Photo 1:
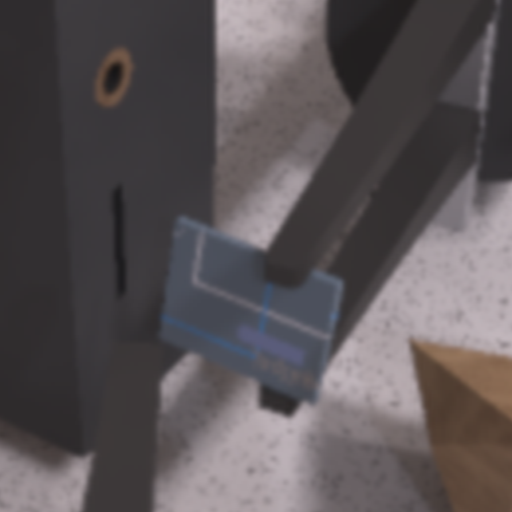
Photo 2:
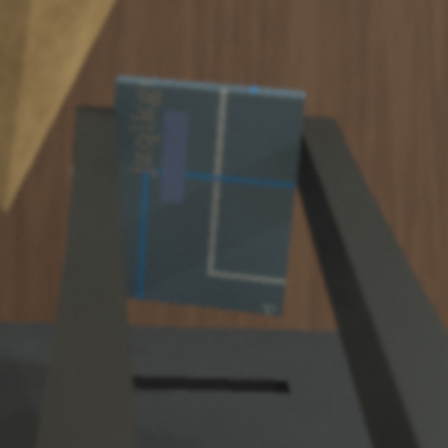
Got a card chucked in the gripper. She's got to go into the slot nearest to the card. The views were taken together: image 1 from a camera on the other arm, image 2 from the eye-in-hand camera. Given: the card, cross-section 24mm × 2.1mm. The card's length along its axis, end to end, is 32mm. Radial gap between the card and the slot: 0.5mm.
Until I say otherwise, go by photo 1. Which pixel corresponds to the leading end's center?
[169, 278]
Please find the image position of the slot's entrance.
[119, 243]
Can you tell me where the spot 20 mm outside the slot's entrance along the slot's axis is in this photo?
[213, 280]
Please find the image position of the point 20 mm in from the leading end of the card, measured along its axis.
[267, 319]
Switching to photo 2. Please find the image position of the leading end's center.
[194, 302]
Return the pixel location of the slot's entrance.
[200, 384]
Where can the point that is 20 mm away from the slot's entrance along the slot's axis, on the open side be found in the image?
[213, 258]
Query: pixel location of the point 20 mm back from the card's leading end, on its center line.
[203, 171]
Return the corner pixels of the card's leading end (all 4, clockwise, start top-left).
[109, 288], [282, 309], [282, 317], [106, 296]
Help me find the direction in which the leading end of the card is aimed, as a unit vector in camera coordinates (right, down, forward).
[-0.02, 0.94, 0.35]
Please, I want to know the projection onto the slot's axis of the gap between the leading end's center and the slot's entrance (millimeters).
12.0
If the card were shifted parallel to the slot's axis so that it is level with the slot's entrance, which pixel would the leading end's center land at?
[187, 376]
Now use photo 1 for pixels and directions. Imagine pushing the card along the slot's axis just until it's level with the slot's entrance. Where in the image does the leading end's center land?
[114, 256]
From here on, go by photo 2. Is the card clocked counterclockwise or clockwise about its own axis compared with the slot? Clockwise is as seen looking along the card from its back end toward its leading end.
Clockwise
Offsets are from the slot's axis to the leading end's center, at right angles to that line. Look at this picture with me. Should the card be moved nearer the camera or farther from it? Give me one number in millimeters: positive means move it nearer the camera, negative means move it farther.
+1.4 mm
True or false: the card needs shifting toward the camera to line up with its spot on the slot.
True
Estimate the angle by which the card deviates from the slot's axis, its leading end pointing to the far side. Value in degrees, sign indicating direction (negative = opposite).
0
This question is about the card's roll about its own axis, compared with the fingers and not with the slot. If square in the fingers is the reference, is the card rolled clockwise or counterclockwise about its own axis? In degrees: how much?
11° clockwise
